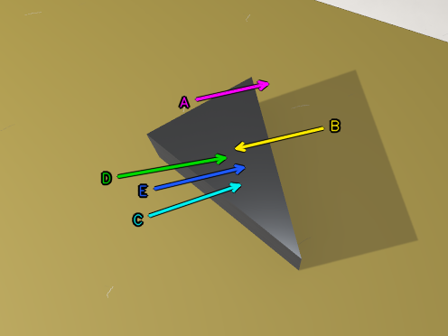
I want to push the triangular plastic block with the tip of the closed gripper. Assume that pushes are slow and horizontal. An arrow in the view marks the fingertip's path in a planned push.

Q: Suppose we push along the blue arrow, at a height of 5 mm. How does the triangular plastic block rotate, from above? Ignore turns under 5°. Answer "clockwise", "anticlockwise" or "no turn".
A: clockwise
